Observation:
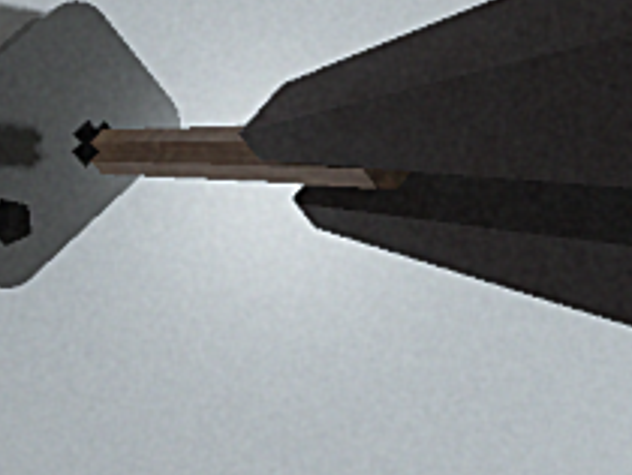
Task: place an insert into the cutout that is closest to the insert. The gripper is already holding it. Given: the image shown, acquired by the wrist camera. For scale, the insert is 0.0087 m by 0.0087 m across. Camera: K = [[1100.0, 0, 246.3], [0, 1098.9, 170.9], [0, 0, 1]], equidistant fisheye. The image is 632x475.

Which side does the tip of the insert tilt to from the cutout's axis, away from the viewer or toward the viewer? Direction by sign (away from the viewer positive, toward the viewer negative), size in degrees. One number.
-8
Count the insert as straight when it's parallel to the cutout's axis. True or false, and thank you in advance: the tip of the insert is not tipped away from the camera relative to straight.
True
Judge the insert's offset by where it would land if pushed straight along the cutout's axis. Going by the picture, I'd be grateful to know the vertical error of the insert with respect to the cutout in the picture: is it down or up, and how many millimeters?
Down, 1.6 mm
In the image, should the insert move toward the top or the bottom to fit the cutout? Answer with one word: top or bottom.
top
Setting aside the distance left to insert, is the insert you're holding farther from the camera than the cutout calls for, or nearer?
Nearer
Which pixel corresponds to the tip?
(111, 152)
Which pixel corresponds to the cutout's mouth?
(95, 144)
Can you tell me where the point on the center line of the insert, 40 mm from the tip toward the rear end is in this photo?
(218, 153)
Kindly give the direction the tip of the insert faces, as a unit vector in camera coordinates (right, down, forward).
[-0.54, -0.02, 0.84]
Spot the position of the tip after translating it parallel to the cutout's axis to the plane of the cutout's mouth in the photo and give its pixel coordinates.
(81, 151)
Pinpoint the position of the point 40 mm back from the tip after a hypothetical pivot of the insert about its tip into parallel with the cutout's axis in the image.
(187, 153)
